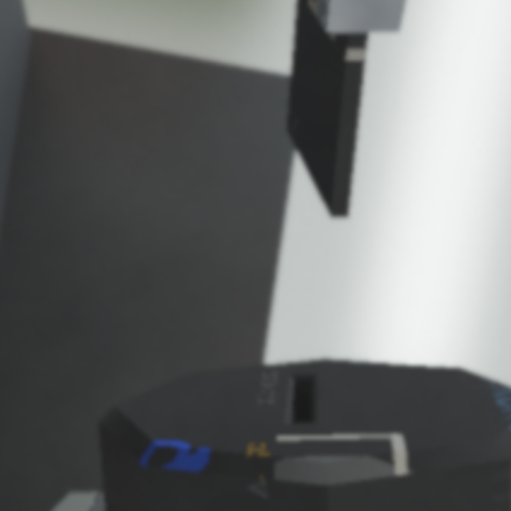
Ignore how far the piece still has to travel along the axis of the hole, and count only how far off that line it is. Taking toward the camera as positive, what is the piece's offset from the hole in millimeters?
2.0 mm
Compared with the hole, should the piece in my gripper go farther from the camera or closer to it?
It should go farther from the camera.
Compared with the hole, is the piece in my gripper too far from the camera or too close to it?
It's too close to the camera.
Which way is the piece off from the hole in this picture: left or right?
right
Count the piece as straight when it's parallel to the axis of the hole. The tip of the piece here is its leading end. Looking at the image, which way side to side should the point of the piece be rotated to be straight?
Right
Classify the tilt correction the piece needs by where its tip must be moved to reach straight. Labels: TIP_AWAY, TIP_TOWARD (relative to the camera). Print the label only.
TIP_TOWARD
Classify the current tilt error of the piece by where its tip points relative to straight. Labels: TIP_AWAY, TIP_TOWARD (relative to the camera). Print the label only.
TIP_AWAY
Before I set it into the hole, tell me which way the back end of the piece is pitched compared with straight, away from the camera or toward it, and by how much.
Toward the camera by 20.7°
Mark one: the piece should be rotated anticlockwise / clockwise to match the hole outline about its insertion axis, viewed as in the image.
clockwise
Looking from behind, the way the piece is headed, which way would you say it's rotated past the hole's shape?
Counterclockwise.
